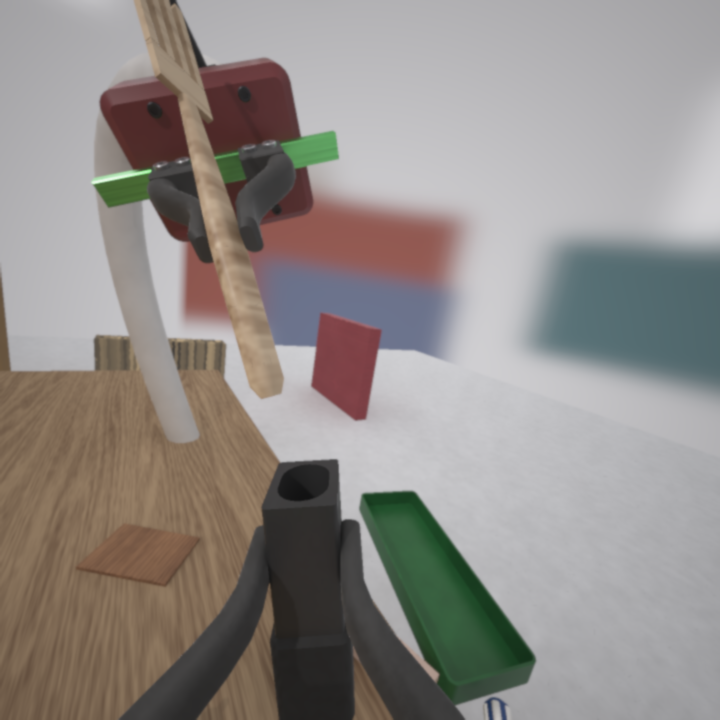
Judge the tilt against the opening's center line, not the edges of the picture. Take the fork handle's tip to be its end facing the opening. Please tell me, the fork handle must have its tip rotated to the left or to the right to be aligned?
To the left.
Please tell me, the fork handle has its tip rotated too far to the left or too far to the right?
Too far to the right.
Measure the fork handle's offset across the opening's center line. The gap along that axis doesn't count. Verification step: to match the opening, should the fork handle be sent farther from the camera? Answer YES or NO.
NO
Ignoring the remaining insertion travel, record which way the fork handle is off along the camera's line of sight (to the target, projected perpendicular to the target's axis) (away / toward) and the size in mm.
Away, 12 mm
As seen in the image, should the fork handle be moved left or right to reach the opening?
Right
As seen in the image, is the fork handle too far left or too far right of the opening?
Too far left
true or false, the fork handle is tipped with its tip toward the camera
true
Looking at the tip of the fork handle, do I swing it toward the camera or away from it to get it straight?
Away
